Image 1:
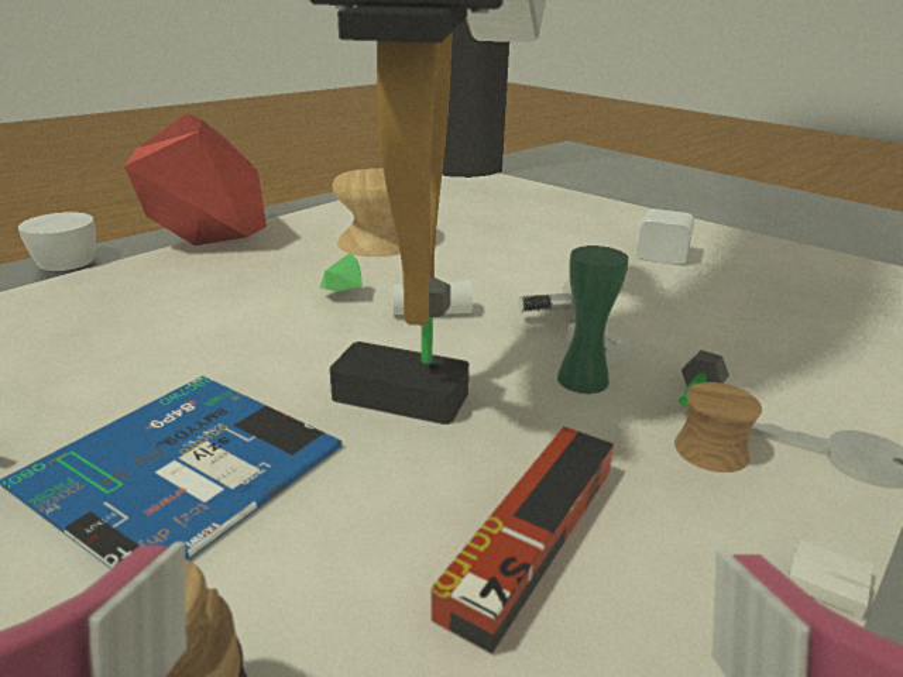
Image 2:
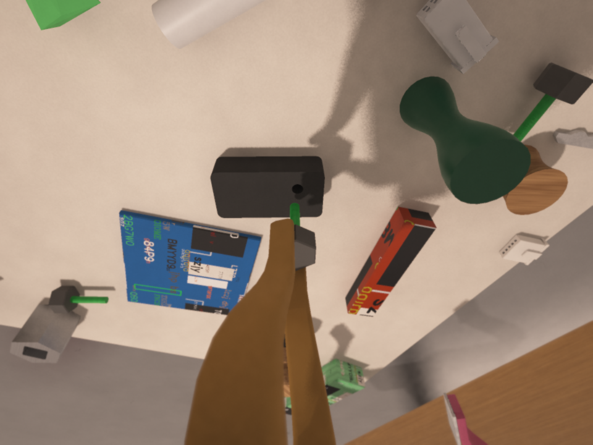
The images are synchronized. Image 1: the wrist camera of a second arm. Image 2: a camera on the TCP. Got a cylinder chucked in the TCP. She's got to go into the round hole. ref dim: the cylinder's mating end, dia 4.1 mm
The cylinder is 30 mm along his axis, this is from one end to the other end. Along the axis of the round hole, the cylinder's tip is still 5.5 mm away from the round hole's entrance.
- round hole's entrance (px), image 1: (435, 366)
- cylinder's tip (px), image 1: (427, 360)
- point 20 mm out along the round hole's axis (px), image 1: (435, 319)
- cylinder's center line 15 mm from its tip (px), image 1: (427, 324)
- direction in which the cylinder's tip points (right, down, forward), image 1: [-0.02, 0.88, 0.47]
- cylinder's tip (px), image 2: (294, 206)
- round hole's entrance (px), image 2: (297, 189)
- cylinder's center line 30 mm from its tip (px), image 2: (296, 256)
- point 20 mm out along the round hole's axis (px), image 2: (298, 218)
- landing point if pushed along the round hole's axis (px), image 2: (294, 199)
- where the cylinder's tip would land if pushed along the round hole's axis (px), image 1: (426, 373)
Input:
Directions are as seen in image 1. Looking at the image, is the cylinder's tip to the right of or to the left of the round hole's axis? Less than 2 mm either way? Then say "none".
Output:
left
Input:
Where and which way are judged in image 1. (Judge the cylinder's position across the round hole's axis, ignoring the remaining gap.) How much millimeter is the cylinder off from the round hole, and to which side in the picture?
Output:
3.1 mm to the left
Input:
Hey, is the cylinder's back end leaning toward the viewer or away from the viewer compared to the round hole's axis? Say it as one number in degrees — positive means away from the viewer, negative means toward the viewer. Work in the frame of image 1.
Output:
0
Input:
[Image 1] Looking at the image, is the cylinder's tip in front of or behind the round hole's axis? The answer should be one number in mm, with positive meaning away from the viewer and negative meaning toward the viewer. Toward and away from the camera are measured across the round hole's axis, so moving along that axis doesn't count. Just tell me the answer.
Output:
-4.8
